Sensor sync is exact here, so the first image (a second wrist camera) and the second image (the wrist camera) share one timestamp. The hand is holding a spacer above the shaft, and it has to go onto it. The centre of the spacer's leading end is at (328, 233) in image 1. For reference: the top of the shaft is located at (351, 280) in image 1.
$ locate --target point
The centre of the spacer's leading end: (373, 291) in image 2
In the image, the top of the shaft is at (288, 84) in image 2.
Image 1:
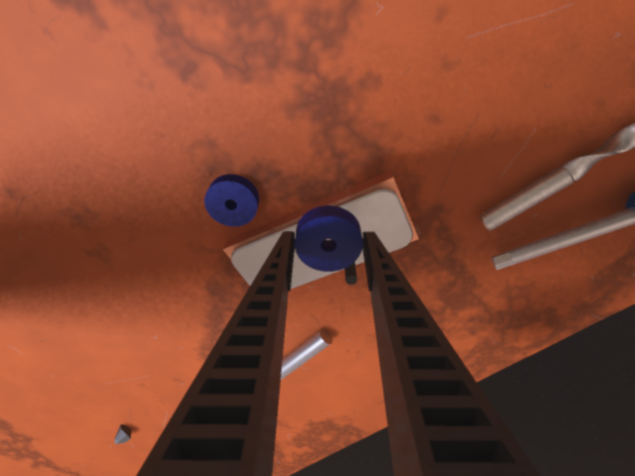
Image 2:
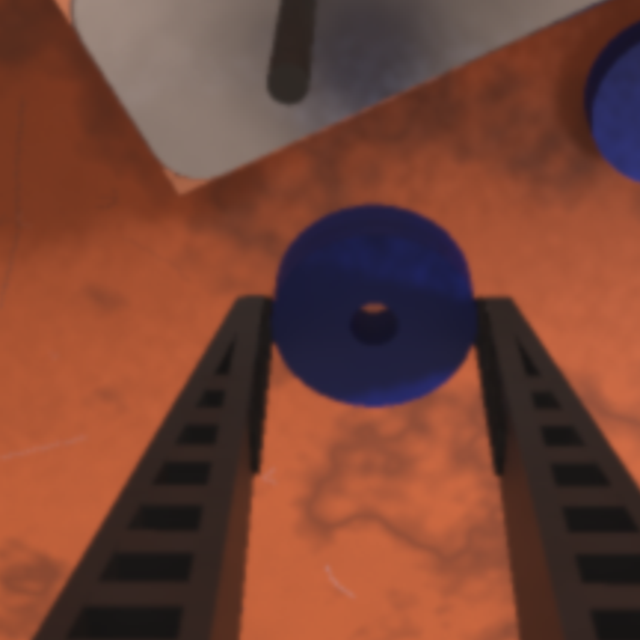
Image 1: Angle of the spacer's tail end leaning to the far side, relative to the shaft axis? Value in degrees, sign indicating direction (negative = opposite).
0
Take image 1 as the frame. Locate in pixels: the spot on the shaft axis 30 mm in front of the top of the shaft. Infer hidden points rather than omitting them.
(355, 323)
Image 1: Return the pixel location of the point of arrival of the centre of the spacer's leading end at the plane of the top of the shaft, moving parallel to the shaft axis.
(328, 229)
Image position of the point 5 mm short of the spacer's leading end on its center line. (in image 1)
(328, 239)
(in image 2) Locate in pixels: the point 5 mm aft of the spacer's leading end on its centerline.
(373, 308)
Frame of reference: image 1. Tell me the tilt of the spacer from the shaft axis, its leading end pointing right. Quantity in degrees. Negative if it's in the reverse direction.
0
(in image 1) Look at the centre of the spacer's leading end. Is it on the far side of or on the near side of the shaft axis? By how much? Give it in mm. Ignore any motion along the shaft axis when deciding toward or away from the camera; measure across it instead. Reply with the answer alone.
Near side, 33 mm
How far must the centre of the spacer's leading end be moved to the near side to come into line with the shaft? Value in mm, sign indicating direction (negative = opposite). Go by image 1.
-33
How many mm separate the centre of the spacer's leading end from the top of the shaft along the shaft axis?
4 mm
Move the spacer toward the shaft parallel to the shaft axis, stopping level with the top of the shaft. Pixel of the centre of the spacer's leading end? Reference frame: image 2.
(373, 278)
